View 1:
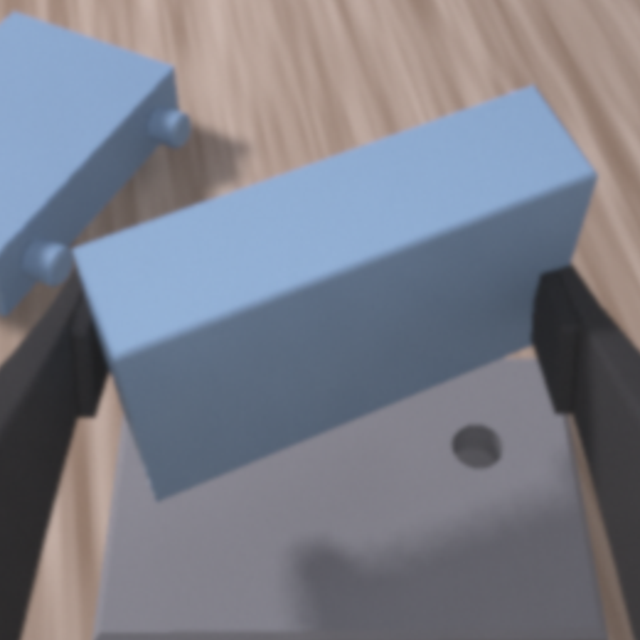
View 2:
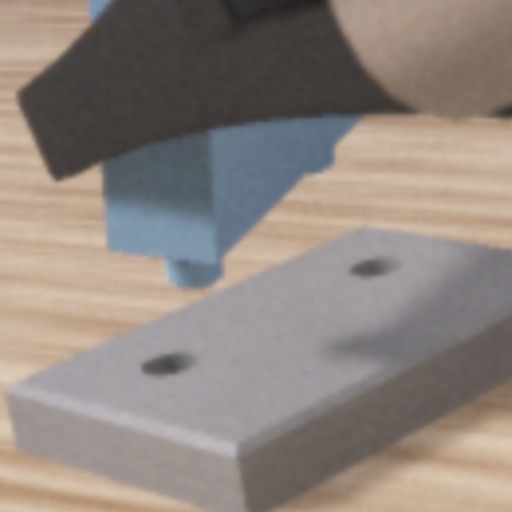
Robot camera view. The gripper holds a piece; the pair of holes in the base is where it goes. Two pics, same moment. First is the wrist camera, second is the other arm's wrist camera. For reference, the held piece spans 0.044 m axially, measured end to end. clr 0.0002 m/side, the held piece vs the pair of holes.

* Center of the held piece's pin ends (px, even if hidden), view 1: (337, 394)
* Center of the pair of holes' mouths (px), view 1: (347, 447)
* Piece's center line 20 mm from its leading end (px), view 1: (339, 322)
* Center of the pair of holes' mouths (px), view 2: (277, 313)
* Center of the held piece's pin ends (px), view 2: (255, 219)
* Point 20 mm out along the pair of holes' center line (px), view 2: (253, 165)
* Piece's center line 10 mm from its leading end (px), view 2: (252, 146)
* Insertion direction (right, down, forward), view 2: [0.15, 0.94, 0.30]
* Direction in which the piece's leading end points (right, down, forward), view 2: [0.03, 0.91, 0.41]
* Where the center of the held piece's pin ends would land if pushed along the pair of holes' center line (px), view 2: (271, 317)
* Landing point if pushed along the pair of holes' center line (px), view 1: (337, 450)

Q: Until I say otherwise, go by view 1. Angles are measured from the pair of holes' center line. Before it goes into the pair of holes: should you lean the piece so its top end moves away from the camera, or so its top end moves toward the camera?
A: away

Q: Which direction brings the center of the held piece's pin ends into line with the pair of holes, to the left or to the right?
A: Right

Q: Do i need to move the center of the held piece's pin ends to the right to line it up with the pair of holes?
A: Yes

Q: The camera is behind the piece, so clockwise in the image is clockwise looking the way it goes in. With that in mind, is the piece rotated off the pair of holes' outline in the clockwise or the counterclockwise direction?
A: It's rotated off in the counterclockwise direction.

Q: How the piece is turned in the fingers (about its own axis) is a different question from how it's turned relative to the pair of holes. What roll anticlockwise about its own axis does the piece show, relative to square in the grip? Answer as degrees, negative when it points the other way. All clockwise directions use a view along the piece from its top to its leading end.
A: 24
